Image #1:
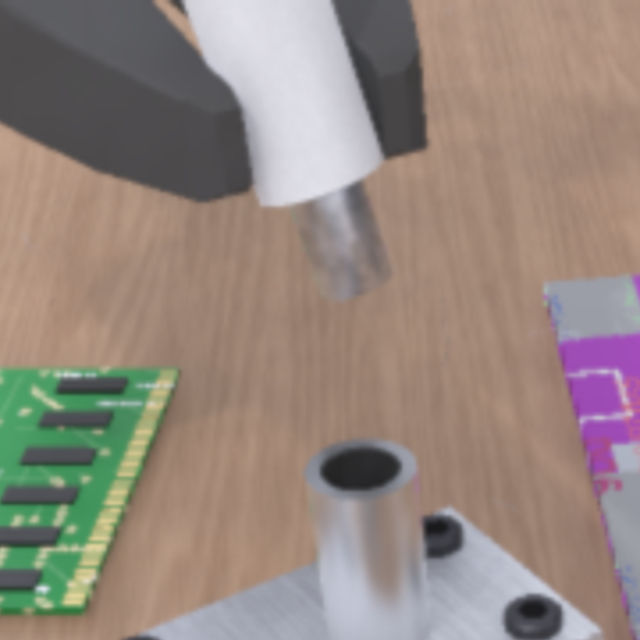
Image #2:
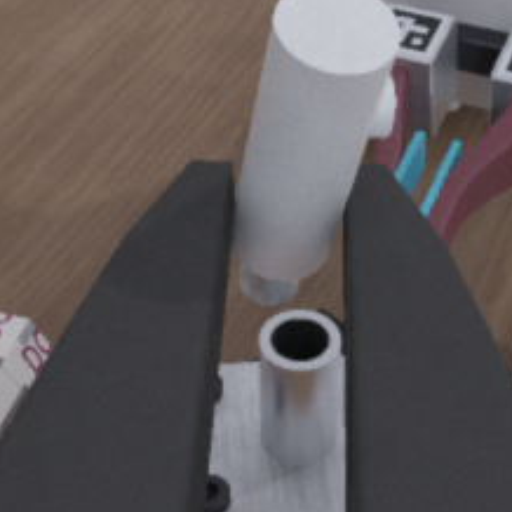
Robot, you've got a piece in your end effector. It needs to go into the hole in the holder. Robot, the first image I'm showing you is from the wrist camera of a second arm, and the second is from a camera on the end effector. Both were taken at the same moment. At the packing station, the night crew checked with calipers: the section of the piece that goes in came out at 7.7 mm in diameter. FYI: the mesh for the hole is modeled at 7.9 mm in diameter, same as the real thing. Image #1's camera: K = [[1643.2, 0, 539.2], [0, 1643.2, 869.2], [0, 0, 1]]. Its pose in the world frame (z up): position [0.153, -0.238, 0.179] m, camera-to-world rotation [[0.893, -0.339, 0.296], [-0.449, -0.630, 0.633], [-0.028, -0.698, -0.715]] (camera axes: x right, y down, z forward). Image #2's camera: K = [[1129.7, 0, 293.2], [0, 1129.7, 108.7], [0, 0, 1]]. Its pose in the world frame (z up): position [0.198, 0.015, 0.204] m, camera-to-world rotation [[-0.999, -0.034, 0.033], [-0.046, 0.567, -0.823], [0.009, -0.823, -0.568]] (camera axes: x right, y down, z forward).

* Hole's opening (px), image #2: (300, 339)
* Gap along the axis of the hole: 16 mm
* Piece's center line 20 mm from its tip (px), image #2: (293, 190)

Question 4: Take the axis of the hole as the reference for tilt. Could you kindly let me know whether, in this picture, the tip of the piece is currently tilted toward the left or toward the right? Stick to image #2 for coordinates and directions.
The tip is tilted toward the left.

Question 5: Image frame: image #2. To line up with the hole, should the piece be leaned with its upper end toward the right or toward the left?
Its upper end should be leaned toward the left.
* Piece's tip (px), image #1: (358, 285)
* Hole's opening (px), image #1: (360, 468)
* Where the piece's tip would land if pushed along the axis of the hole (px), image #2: (268, 369)
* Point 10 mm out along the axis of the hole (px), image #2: (301, 287)

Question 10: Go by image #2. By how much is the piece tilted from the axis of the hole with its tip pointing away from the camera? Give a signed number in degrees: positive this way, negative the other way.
+15

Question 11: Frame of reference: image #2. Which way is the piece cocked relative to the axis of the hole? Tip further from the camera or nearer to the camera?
Further
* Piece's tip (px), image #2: (268, 280)
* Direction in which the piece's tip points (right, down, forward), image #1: [0.28, 0.77, 0.57]
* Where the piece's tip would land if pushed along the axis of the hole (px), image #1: (375, 432)
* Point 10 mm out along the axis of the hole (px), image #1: (349, 379)

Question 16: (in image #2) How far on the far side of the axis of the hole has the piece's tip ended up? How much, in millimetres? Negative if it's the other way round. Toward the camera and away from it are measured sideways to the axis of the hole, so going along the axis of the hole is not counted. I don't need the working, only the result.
-6

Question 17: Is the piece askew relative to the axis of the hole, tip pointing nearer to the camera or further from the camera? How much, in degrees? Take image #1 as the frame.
11° nearer

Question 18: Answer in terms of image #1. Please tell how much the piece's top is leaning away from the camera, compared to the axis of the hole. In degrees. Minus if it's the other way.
+11
